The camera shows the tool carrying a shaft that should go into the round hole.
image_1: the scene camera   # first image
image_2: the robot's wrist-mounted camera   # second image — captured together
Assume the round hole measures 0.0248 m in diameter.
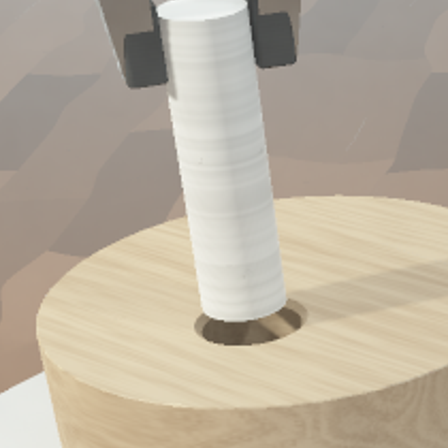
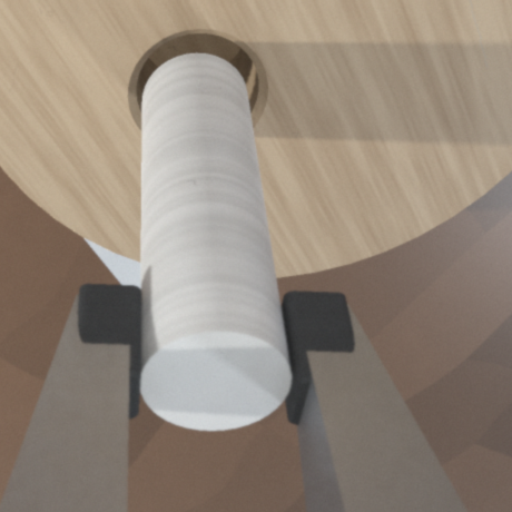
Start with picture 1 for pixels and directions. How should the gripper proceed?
It's lined up and straight, so guide it straight in.

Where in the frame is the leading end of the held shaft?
[244, 302]

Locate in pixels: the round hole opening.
[251, 320]

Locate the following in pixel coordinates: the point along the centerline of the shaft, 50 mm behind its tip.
[215, 107]

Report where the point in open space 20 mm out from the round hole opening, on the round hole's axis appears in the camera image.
[240, 245]

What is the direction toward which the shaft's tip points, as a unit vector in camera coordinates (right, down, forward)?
[0.04, 0.85, 0.52]

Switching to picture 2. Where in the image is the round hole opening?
[197, 95]

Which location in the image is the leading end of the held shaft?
[194, 102]

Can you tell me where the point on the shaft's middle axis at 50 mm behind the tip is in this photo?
[207, 271]

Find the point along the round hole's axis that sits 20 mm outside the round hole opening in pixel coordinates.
[201, 151]

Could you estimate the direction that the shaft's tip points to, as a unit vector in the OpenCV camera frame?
[0.02, -0.72, 0.70]

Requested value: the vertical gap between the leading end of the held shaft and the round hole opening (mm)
4.4 mm

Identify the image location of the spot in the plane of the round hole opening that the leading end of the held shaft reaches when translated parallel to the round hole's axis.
[193, 90]

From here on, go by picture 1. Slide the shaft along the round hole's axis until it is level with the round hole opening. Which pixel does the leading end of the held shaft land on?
[247, 319]
